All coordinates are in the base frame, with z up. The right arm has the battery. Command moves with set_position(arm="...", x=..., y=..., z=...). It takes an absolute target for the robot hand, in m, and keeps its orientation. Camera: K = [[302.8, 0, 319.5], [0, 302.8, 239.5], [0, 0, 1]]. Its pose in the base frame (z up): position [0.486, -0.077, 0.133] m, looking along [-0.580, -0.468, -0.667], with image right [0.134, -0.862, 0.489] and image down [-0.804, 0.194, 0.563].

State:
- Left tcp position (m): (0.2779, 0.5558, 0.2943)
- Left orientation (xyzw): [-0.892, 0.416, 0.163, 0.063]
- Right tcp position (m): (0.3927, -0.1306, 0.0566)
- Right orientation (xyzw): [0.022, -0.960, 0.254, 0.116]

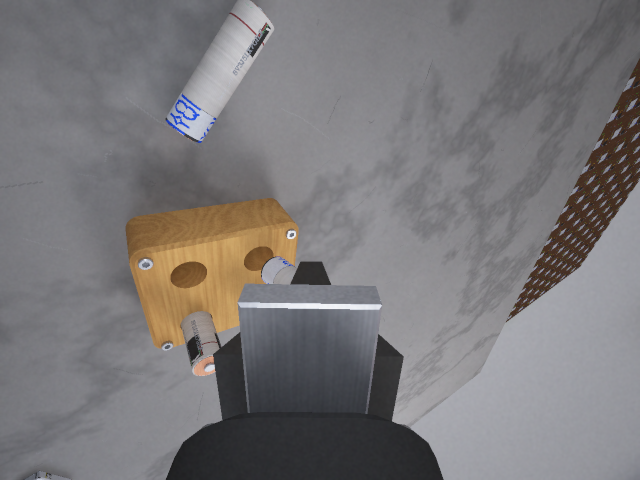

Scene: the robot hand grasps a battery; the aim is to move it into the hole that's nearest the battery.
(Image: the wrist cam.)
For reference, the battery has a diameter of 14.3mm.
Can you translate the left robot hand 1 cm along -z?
set_position(arm="left", x=0.2779, y=0.5558, z=0.2843)
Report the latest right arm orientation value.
[0.022, -0.960, 0.254, 0.116]
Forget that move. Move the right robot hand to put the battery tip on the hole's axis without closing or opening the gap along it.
set_position(arm="right", x=0.3946, y=-0.1261, z=0.0566)
